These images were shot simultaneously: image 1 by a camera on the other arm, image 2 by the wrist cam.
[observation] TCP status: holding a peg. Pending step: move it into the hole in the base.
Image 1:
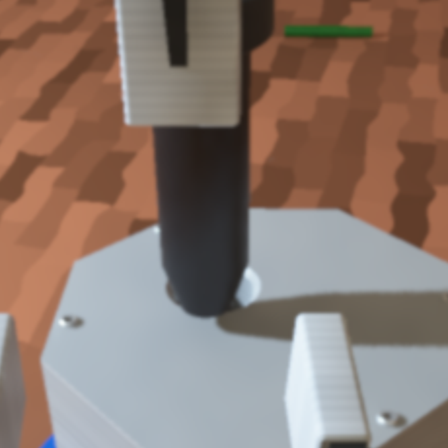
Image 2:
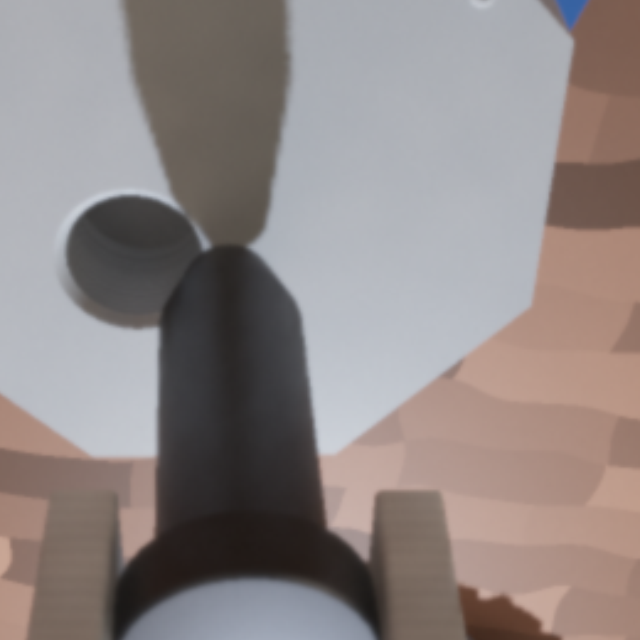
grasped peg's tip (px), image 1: x=206, y=301
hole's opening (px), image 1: x=212, y=285
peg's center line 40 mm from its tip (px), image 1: x=201, y=150
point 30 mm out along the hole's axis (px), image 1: x=210, y=179
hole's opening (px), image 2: x=133, y=262
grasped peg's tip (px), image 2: x=228, y=282
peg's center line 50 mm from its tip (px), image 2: x=239, y=511
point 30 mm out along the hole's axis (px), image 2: x=119, y=383
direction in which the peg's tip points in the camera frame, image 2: [-0.04, -0.69, 0.72]
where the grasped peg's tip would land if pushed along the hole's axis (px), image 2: x=228, y=263
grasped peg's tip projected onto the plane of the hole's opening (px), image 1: x=206, y=319
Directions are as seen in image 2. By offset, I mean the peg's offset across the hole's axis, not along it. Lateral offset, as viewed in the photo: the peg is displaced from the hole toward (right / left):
Right
